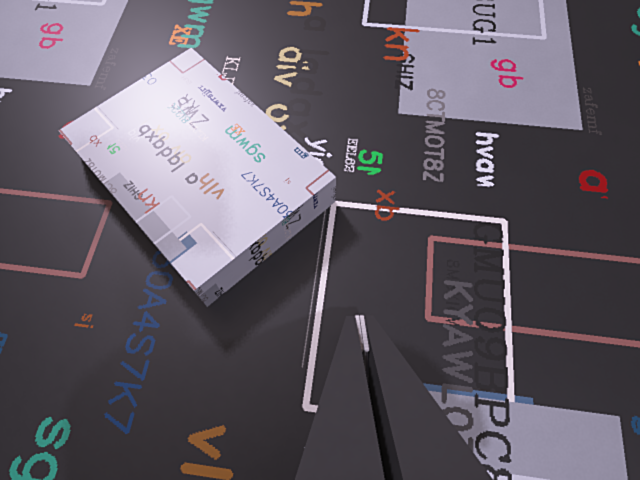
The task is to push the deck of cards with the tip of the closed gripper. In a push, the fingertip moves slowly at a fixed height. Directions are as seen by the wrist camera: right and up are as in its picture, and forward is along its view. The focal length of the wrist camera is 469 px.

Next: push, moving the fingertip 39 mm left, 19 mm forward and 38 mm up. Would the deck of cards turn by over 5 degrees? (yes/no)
no
